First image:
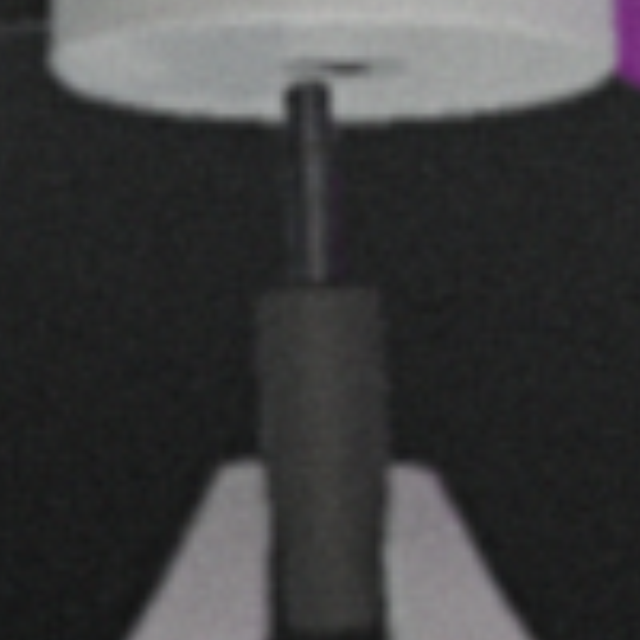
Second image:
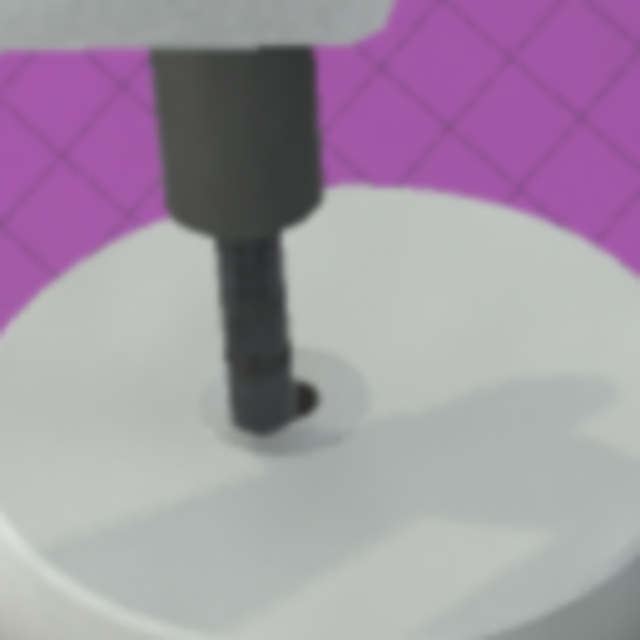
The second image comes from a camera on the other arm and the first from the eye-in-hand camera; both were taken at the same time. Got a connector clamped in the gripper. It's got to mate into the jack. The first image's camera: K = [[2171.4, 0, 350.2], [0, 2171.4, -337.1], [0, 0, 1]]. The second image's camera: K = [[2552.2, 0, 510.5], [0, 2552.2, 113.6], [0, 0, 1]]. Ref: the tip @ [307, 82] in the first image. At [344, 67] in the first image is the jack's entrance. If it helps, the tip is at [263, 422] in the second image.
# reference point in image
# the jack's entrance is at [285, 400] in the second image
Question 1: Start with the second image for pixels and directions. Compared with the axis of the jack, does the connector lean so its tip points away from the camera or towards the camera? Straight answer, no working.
Towards
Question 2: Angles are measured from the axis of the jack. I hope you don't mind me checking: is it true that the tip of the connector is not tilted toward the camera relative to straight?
No
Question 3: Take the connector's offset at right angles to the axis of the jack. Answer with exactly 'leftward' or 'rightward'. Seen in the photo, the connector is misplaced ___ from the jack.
leftward
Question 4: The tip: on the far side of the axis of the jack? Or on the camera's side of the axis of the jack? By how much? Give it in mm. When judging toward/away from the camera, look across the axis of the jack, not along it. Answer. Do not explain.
4 mm to the camera's side
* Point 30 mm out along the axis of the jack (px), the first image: [347, 525]
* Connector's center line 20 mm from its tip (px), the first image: [322, 387]
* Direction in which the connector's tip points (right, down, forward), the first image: [-0.06, -0.94, 0.35]
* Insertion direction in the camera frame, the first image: [-0.01, -0.94, 0.35]
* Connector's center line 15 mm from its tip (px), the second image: [243, 178]
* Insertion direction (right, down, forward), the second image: [-0.01, 0.84, 0.54]
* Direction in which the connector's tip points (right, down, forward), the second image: [0.02, 0.86, 0.50]
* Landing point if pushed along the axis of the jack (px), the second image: [265, 444]
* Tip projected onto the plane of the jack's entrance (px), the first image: [307, 60]
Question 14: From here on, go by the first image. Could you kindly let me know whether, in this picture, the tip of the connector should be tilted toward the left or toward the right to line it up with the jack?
The tip should be tilted toward the right.
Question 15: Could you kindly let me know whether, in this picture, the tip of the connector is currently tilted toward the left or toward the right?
The tip is tilted toward the left.
